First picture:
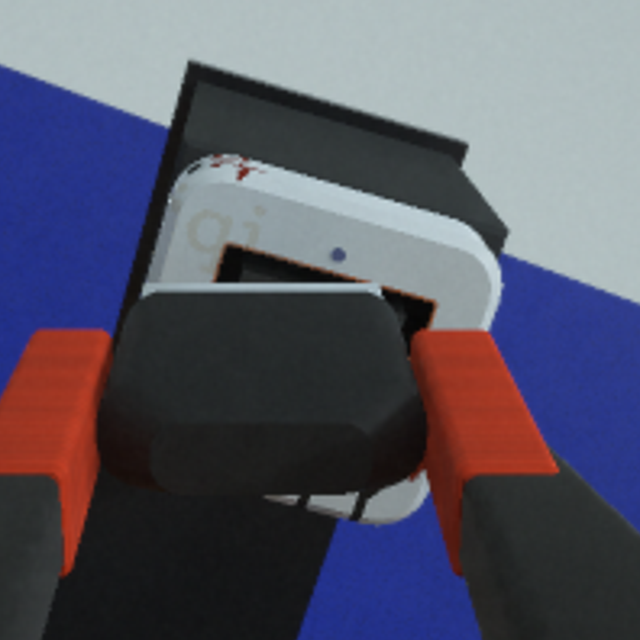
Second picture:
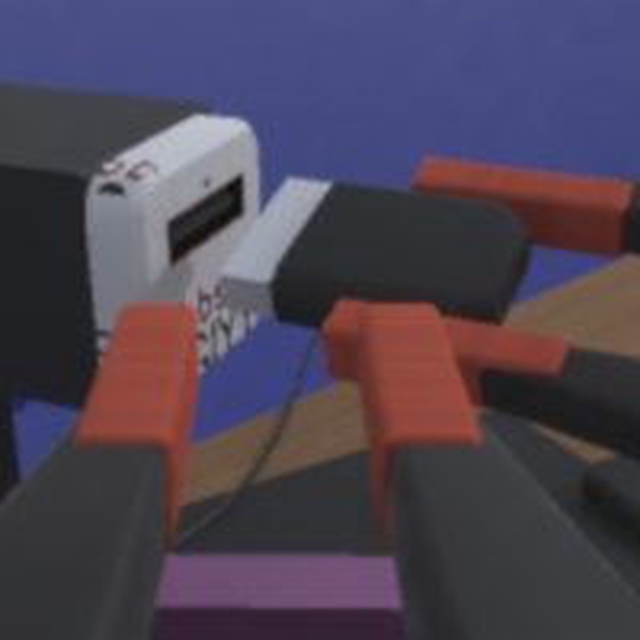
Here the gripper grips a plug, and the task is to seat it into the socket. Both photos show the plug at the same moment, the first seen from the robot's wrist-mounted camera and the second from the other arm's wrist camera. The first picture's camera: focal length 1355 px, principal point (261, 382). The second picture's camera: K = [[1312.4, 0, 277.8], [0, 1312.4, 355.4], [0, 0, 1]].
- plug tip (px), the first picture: (261, 311)
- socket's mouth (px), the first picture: (322, 301)
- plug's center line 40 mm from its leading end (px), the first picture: (261, 430)
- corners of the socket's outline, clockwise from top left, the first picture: (226, 243), (436, 303), (416, 358), (209, 300)
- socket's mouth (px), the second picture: (207, 217)
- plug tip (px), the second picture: (257, 241)
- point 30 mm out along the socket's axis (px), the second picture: (354, 238)
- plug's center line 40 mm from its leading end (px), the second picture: (470, 275)
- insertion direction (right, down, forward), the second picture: [-0.91, -0.16, 0.39]
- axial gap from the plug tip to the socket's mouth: 15.0 mm
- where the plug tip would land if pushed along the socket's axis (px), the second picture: (184, 230)
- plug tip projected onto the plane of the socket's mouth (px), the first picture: (260, 280)

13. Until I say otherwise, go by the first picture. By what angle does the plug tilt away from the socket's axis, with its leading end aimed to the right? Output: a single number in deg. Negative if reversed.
1

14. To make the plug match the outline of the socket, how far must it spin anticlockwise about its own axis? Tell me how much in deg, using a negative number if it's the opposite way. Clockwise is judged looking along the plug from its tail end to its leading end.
-16

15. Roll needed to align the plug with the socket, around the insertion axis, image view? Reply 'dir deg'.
cw 16

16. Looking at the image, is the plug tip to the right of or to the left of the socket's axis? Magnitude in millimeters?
left, 8.3 mm

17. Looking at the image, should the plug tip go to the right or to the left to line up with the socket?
right

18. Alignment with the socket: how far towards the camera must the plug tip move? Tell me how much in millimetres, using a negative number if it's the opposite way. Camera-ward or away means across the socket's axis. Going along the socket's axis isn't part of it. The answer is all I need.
-4.1

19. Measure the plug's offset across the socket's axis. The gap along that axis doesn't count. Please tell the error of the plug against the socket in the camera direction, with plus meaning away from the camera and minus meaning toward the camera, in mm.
-4.1 mm

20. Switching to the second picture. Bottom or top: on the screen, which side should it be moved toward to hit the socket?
top

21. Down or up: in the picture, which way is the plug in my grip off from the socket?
down
